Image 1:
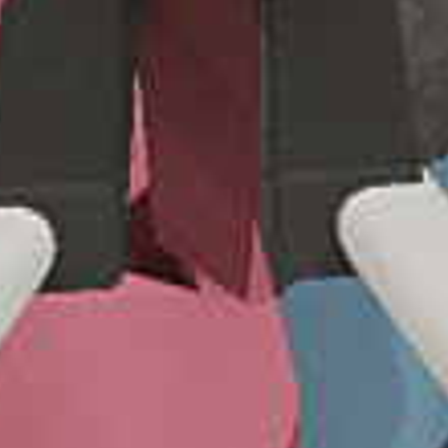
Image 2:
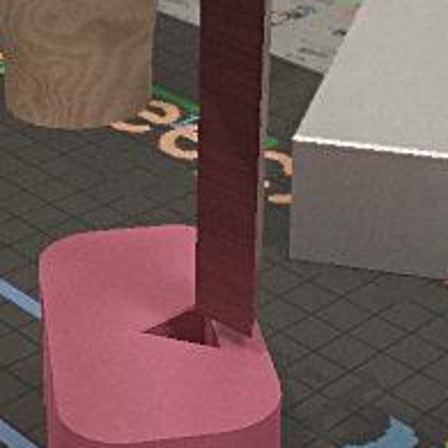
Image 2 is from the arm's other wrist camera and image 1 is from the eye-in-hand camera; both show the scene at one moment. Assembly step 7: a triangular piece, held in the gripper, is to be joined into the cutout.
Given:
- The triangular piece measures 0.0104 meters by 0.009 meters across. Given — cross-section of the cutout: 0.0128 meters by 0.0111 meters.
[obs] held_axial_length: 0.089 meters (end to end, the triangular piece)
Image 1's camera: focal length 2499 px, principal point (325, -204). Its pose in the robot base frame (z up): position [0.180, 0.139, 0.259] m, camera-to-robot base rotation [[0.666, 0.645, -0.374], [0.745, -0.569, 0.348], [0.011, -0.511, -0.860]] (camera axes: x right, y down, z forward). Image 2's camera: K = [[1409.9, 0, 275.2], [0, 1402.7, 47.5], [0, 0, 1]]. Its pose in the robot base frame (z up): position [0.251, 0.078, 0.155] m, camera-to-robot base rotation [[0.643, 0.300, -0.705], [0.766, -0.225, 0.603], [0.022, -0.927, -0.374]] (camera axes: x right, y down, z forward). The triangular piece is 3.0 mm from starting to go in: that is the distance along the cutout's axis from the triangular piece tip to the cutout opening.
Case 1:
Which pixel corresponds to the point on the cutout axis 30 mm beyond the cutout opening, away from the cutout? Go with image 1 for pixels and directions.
(128, 105)
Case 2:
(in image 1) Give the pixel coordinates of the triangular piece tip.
(220, 249)
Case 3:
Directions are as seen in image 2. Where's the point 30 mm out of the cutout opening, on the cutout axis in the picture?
(188, 144)
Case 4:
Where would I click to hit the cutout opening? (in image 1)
(146, 235)
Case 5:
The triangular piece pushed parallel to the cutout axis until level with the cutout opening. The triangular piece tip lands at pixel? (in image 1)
(221, 260)
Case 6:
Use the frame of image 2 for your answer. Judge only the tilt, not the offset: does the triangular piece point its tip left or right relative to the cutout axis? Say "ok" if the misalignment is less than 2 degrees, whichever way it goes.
ok
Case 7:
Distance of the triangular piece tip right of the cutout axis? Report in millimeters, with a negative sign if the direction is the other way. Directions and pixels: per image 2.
6.8
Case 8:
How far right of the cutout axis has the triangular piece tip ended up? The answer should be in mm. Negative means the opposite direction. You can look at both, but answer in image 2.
6.8
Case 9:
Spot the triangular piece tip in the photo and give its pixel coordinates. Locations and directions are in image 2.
(235, 318)
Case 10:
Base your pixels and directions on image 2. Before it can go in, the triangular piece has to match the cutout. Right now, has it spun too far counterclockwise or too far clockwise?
clockwise
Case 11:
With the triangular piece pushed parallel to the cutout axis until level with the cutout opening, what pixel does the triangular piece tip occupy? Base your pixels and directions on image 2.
(234, 336)
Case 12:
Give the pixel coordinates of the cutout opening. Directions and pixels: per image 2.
(188, 325)
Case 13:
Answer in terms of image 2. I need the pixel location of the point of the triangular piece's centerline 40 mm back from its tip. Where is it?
(243, 76)
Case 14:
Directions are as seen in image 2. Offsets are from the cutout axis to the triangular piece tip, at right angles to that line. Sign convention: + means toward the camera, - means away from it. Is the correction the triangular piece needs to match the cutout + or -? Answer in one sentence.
The correction is -.
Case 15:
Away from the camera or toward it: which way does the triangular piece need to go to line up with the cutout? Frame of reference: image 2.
away
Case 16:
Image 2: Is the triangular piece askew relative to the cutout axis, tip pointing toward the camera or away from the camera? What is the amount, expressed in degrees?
Away, 4 degrees
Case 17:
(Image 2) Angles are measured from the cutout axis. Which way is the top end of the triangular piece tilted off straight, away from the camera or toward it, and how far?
Toward the camera, 4 degrees
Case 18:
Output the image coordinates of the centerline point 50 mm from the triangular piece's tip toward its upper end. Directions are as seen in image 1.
(216, 54)
